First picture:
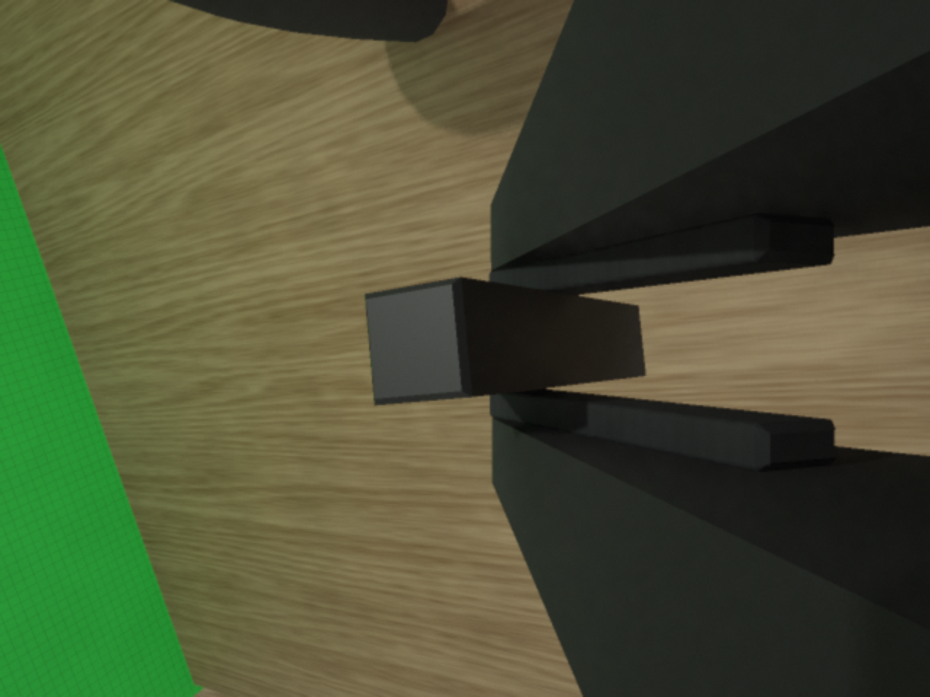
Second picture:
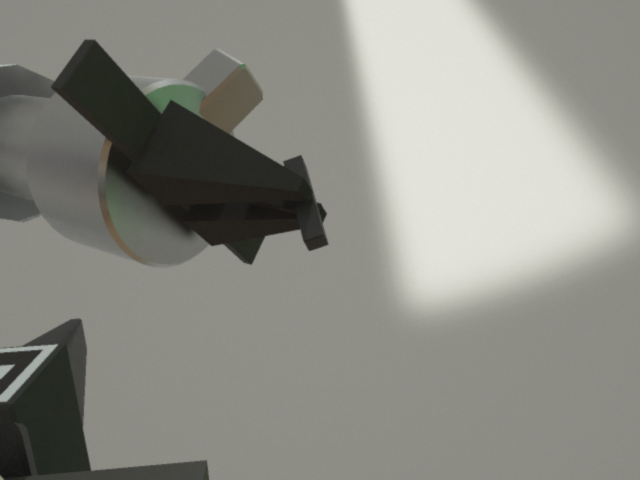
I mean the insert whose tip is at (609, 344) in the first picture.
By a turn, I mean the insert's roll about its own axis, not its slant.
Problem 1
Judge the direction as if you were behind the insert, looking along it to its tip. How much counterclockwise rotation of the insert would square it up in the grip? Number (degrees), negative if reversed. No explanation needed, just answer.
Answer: -6
